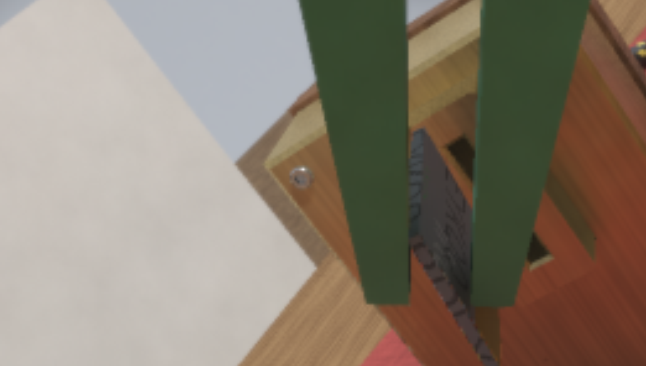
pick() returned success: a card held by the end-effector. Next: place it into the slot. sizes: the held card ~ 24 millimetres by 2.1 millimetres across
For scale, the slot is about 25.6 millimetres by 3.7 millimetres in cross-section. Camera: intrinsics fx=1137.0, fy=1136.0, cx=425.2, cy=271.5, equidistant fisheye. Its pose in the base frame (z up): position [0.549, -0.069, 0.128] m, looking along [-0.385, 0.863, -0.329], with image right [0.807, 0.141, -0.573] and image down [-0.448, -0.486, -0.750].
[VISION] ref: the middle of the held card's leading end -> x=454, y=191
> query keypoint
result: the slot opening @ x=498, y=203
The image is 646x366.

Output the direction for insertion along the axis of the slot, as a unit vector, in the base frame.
[0.00, 1.00, 0.00]
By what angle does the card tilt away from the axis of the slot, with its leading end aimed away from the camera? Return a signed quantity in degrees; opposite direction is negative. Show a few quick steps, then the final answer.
Leading end at x=454, y=191
30 mm back along its center line: x=455, y=298
If it were straight, that would be at x=427, y=287
The difference has a component of 4.7 px further from the camera
At about 6.48 px/mm, that's 4.7 / 6.48 = 0.7 mm
Its back end leans asin(0.7 / 30) = 1° that way, so its leading end points nearer to the camera
Answer: -1
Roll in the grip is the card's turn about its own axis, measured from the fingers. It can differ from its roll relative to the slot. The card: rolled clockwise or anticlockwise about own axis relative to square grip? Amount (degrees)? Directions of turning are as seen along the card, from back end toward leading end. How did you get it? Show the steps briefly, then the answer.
Across its leading end, its midline runs from x=448, y=194 to x=460, y=188
Square in the fingers, that would run from x=447, y=191 to x=461, y=191
So it's rolled about 28° anticlockwise
Answer: Anticlockwise, 28°
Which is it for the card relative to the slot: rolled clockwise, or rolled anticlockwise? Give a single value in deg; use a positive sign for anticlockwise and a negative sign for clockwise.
-8
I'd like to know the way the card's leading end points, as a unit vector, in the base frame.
[-0.07, 0.99, 0.11]
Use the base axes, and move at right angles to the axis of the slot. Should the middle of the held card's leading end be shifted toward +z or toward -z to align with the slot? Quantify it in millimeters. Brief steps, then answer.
Move to the right ≈ 7.2 mm, along [0.69, 0.00, -0.72]
Move further from the camera ≈ 6.4 mm, along [-0.72, 0.00, -0.69]
z: 7.2 × -0.72 + 6.4 × -0.69 = -9.6 mm
Answer: -z, 9.6 mm
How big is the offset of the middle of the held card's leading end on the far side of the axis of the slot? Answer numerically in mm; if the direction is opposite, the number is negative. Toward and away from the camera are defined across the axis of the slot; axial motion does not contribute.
-6.4
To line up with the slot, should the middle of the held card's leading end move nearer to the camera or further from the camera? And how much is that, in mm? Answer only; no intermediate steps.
Further, 6.4 mm
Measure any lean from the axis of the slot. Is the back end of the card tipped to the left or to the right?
right
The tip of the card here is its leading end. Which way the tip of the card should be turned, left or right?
It should be turned to the right.
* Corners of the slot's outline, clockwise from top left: x=445, y=149, x=464, y=138, x=548, y=256, x=530, y=266
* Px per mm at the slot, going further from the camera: 5.4
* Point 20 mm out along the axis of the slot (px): x=486, y=261
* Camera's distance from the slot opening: 19.0 cm
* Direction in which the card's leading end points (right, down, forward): [0.02, -0.53, 0.85]
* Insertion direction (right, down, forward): [0.14, -0.49, 0.86]
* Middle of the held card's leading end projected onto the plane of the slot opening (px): x=463, y=159
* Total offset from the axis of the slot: 9.6 mm
